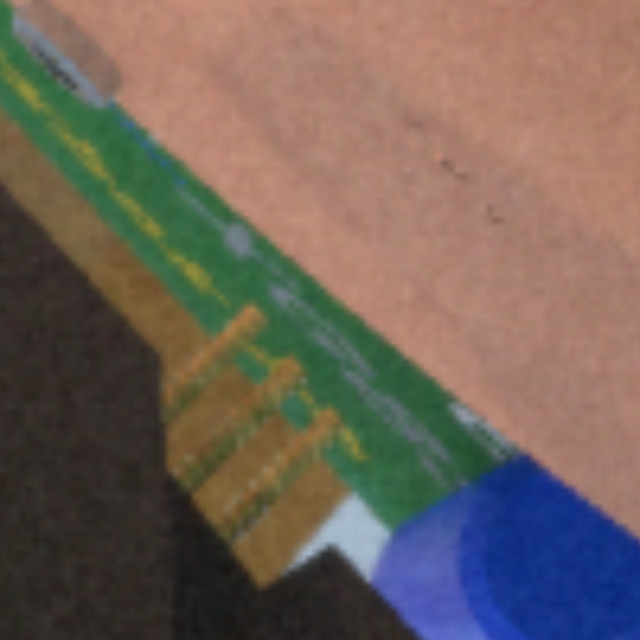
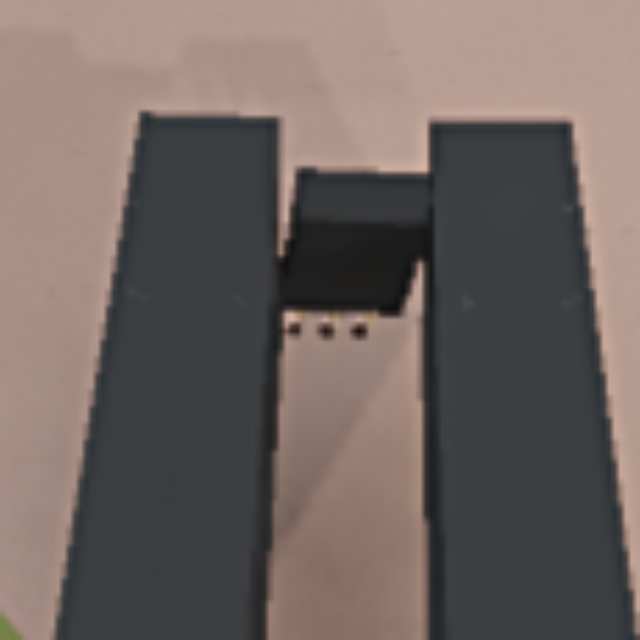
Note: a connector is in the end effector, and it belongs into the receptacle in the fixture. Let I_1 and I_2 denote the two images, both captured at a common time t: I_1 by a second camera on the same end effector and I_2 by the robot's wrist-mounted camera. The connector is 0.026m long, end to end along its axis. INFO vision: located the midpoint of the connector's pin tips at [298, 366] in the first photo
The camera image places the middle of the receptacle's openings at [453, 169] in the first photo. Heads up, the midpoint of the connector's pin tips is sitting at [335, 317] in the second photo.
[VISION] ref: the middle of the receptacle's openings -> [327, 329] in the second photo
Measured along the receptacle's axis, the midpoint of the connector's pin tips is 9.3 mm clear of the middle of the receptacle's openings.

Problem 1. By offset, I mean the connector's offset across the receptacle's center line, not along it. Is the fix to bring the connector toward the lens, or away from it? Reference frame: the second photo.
Away from the lens, 2.0 mm.
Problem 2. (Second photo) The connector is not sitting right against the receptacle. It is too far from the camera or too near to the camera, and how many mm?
Too near to the camera, by 2.0 mm.
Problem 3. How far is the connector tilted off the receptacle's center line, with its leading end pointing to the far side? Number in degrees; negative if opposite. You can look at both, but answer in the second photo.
0
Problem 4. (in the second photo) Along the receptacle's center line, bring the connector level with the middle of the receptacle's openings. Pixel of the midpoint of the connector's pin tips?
[335, 353]
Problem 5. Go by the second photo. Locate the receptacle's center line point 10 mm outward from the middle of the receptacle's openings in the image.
[326, 289]
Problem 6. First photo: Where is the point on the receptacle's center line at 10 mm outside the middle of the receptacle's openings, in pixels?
[272, 377]
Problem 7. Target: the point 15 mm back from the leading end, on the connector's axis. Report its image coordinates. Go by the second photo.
[351, 251]
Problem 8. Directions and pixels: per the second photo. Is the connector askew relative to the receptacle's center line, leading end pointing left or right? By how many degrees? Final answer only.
4° left
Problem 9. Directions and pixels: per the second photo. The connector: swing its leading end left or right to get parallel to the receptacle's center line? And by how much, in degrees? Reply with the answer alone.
4° right
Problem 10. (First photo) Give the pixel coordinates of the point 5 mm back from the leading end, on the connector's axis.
[197, 467]
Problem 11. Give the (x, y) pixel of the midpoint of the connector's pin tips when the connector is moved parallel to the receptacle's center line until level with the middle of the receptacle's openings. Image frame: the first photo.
[468, 169]
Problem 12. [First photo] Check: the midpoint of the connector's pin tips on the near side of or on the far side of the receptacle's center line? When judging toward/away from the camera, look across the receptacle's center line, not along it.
Near side
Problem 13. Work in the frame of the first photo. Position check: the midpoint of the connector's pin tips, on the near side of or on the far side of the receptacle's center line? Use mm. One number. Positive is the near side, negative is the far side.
2.0
